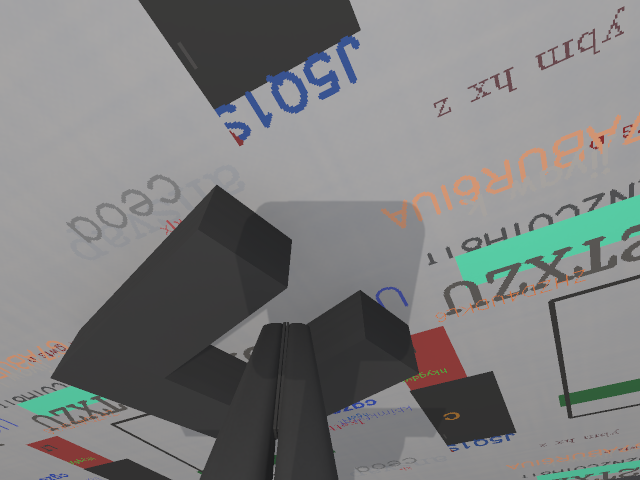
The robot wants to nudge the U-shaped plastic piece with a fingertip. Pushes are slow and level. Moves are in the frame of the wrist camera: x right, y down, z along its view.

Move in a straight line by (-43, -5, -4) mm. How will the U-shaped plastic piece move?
It slides, and turns counterclockwise by about 30° (seen from above).

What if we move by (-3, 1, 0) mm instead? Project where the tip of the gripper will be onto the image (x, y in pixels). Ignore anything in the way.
(278, 330)

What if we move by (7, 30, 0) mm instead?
(310, 427)
